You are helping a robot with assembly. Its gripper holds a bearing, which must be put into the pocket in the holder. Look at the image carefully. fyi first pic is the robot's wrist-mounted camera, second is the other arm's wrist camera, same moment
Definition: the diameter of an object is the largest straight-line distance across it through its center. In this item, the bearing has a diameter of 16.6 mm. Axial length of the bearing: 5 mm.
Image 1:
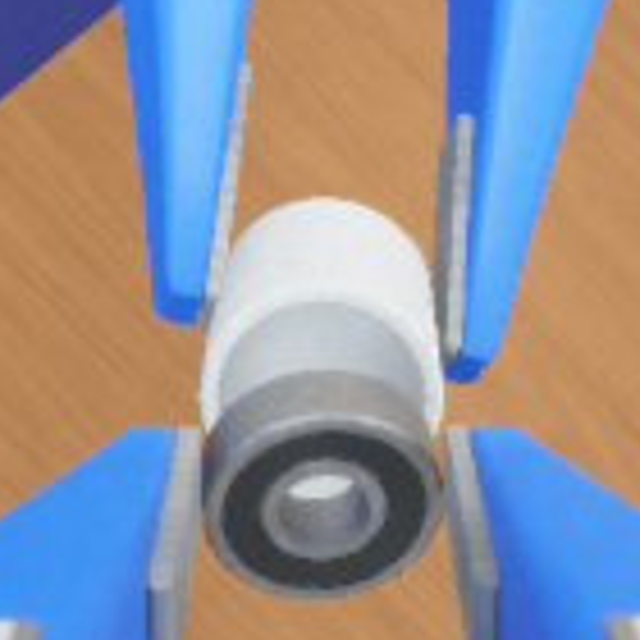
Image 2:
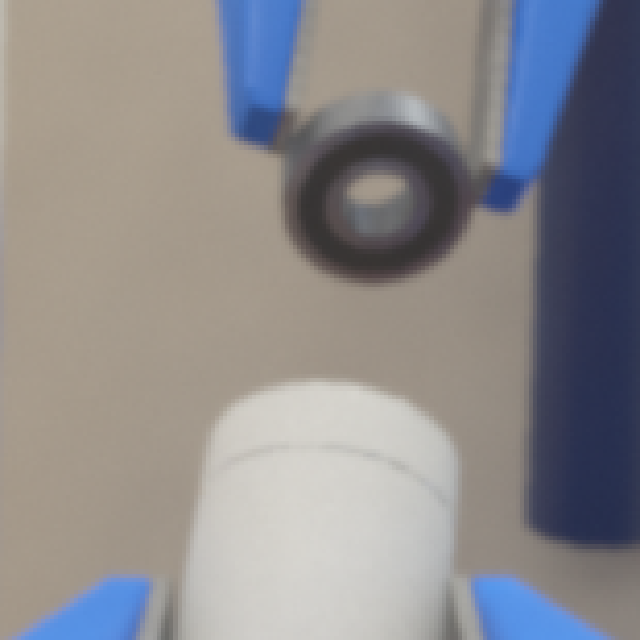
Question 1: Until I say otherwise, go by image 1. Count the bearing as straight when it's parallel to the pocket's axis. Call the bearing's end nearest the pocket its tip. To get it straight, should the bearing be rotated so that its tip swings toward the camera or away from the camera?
Away from the camera
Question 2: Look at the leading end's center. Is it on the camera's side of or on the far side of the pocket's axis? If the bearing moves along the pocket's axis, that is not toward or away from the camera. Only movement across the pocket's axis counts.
camera's side
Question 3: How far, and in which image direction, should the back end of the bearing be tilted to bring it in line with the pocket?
7° to the left
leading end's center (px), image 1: (317, 464)
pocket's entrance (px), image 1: (321, 399)
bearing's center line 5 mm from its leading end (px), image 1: (324, 511)
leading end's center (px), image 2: (378, 205)
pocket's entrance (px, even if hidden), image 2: (333, 460)
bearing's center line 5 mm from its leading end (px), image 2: (373, 174)
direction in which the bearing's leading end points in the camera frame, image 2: [0.05, 0.64, -0.77]
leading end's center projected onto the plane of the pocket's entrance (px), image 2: (351, 423)
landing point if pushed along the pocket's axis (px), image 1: (321, 341)
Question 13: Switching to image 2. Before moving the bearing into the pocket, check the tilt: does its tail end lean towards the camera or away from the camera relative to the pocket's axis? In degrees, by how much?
13° away
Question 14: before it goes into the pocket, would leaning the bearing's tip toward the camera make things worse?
yes
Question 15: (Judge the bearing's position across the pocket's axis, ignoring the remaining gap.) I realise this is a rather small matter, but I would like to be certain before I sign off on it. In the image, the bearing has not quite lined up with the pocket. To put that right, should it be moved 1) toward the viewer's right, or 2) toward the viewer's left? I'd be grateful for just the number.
2
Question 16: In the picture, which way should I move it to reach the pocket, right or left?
left
